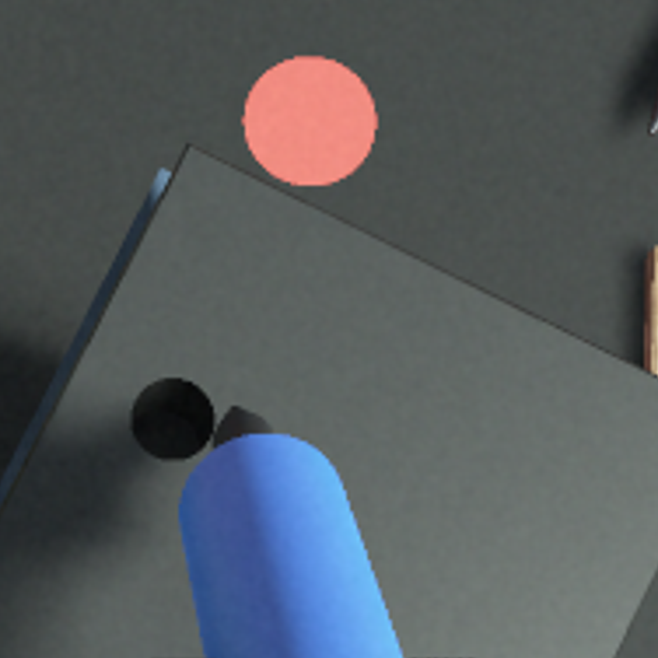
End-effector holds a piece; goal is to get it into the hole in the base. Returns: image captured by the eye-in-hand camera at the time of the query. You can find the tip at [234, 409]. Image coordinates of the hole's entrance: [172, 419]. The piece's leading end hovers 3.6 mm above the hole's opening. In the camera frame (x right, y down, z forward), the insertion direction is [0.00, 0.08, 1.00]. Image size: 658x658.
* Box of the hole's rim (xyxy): [130, 378, 214, 460]
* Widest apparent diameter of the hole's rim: 84 px
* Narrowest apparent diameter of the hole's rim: 82 px
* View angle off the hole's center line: 12.1°
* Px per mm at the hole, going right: 12.8
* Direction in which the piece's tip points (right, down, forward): [0.00, -0.45, 0.89]
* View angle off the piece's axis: 20.8°
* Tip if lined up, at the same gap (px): [176, 410]
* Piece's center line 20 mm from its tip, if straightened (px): [264, 351]
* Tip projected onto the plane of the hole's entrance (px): [229, 418]
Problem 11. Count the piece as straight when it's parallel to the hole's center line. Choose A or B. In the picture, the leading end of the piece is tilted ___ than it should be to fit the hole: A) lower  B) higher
B
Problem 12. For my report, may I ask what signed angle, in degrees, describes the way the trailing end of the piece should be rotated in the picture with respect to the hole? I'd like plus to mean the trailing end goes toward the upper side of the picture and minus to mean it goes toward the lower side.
+31.4°
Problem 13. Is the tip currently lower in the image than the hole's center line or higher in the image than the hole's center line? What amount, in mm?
0.0 mm
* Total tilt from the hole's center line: 31.4°
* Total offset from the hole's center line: 4.4 mm
